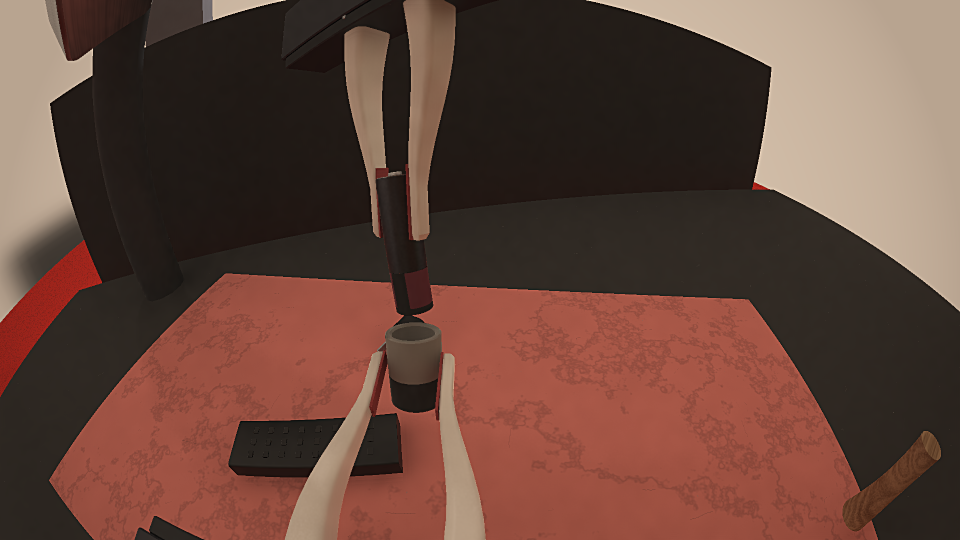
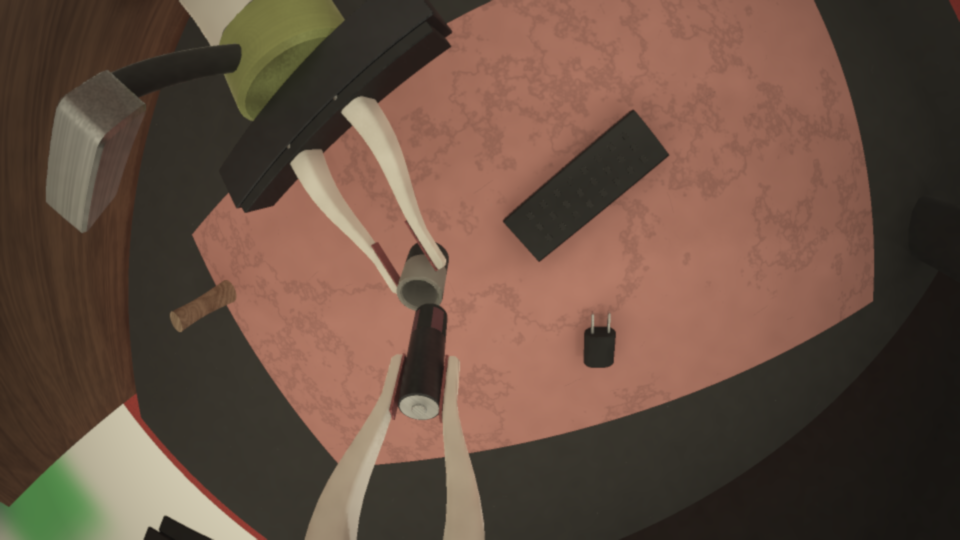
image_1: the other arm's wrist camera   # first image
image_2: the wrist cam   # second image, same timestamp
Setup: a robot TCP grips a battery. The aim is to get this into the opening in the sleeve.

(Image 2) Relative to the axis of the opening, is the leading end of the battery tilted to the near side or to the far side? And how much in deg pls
far side, 7°
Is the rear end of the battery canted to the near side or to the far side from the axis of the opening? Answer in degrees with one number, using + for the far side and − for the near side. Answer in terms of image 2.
-7
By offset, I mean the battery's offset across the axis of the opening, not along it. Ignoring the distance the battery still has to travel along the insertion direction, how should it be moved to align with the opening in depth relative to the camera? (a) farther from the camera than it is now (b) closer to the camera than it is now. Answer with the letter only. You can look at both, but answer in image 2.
b
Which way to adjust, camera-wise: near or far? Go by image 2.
Near.
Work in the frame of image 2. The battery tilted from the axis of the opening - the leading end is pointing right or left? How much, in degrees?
left, 1°
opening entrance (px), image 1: (413, 331)
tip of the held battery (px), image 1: (415, 308)
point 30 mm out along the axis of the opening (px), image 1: (410, 249)
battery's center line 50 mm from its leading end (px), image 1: (395, 175)
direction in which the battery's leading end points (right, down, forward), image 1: [0.10, 0.95, 0.29]
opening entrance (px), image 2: (419, 295)
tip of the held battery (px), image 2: (431, 316)
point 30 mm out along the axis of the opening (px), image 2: (407, 347)
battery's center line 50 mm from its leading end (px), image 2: (419, 408)
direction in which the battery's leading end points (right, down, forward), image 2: [-0.03, -0.52, 0.85]
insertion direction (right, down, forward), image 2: [0.03, -0.62, 0.79]
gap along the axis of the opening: 6 mm
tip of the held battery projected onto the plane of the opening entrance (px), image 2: (432, 306)
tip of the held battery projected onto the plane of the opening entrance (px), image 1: (415, 323)
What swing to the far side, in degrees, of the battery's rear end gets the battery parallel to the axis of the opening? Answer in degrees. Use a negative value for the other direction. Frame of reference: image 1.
3
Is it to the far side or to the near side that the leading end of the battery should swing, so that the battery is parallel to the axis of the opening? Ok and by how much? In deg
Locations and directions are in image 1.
near side, 3°
